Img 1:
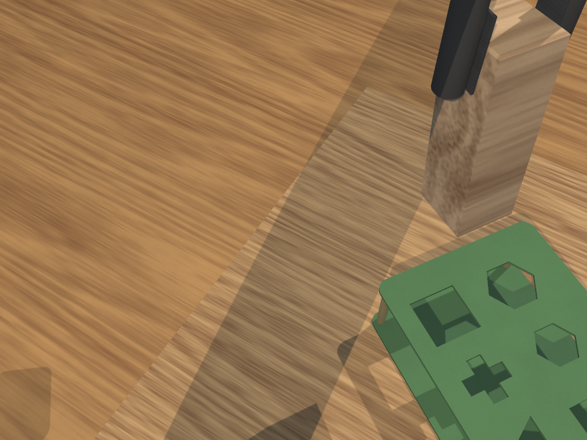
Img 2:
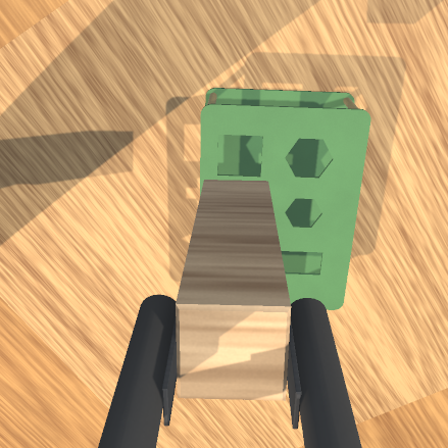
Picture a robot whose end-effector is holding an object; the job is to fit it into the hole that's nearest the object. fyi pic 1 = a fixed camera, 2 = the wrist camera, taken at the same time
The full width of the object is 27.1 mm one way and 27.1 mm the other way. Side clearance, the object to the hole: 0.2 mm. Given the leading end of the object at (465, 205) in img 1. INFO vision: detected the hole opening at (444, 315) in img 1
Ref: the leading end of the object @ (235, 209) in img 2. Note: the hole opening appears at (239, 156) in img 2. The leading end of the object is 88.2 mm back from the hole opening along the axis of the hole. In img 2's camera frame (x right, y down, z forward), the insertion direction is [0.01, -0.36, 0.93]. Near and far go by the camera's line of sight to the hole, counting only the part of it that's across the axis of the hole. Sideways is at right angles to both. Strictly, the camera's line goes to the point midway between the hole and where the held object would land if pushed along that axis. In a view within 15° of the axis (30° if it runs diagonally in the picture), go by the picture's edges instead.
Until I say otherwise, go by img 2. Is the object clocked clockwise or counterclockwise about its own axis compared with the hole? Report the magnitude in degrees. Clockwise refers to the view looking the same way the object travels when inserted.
1 degree counterclockwise

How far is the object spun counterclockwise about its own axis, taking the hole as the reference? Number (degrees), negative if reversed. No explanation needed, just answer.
1

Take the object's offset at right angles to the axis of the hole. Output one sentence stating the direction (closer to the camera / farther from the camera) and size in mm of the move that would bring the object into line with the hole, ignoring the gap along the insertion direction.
Move it 11.2 mm farther from the camera.

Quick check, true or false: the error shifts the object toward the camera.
True

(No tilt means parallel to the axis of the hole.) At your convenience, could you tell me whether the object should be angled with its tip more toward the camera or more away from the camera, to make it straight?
Toward
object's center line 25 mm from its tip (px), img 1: (474, 164)
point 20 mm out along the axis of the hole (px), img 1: (452, 297)
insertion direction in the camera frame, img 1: [0.01, 0.57, 0.82]
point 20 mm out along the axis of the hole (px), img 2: (239, 169)
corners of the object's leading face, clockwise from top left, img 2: (206, 181), (265, 182), (263, 236), (206, 235)
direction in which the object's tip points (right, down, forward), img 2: [0.01, -0.26, 0.96]
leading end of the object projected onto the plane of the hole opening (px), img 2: (236, 139)
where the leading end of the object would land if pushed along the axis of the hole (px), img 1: (430, 300)
